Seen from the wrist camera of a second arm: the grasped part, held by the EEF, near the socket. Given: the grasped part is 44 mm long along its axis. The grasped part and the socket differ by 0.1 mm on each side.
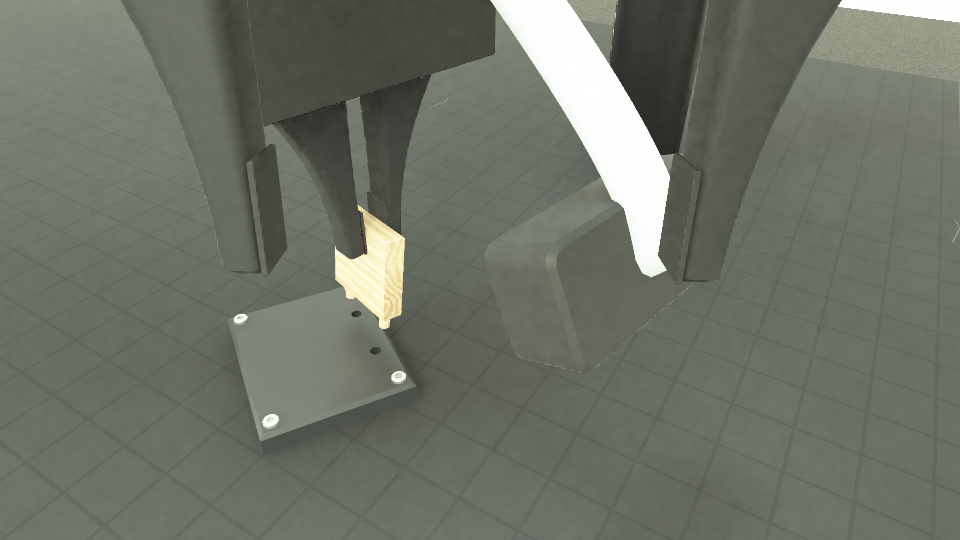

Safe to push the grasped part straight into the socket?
Not yet. Swing the grasped part's back end 7 degrees left and 4 degrees toward the camera, pivoting on its bottom. Turn it 14 degrees clockwise, as seen from its back end. Shift the grasped part 1.7 mm left and 3.0 mm toward the camera. Then guide it straight in.
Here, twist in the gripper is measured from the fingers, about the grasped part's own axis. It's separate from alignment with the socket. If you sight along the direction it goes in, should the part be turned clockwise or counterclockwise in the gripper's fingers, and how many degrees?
Counterclockwise, 4 degrees
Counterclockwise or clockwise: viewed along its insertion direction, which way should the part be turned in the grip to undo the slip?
It should be turned counterclockwise in the grip.
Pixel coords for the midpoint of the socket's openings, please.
(365, 331)
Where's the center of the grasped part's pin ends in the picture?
(367, 311)
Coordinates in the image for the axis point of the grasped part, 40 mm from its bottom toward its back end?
(368, 230)
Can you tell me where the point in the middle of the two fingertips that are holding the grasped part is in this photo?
(369, 243)
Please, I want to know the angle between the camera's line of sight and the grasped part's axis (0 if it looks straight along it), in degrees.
55 degrees
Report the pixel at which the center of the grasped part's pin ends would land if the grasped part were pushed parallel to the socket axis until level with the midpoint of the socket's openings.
(369, 326)
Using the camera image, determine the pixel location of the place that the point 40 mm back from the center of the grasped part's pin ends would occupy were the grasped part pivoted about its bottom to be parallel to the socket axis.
(357, 234)
